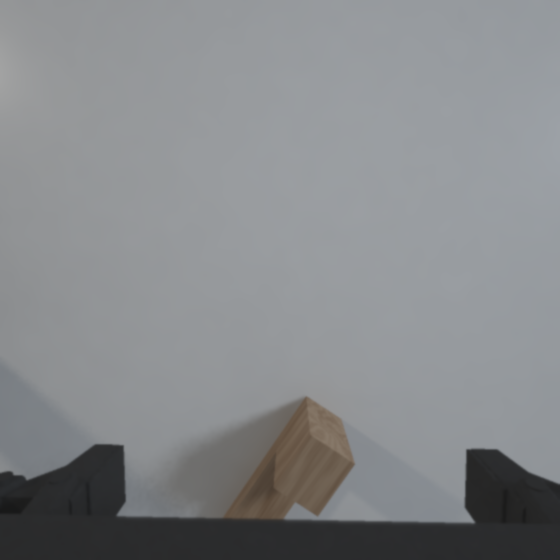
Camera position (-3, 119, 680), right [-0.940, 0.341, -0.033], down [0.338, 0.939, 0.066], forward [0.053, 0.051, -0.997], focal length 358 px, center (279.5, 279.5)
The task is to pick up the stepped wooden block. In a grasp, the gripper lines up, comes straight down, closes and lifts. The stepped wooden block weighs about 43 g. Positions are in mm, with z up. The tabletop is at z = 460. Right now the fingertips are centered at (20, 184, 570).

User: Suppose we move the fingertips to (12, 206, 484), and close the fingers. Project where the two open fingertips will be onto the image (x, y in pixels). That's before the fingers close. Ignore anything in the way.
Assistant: (222, 410) and (415, 412)

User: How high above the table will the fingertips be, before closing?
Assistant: 24 mm

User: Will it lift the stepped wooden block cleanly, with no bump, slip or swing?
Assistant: No
